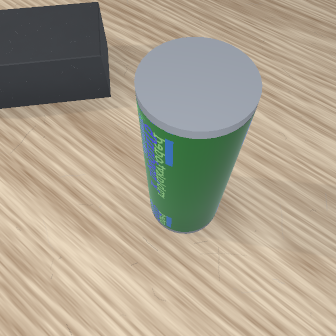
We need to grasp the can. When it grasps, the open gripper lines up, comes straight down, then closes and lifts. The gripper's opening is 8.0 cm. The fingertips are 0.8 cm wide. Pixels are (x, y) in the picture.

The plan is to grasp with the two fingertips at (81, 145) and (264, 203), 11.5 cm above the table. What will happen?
The fingers miss it, and close on air.
